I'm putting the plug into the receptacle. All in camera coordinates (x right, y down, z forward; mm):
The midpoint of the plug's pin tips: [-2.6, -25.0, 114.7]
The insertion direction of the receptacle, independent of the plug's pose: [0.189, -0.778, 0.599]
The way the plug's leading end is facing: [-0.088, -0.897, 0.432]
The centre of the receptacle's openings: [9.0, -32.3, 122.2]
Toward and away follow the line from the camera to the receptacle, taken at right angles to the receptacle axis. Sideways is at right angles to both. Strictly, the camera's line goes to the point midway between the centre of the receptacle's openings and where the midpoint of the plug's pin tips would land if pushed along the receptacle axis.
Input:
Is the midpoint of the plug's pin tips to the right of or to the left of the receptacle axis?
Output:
Left
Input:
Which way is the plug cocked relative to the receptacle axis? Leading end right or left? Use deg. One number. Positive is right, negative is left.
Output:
-18
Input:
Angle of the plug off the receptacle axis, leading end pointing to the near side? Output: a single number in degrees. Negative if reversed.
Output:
+9
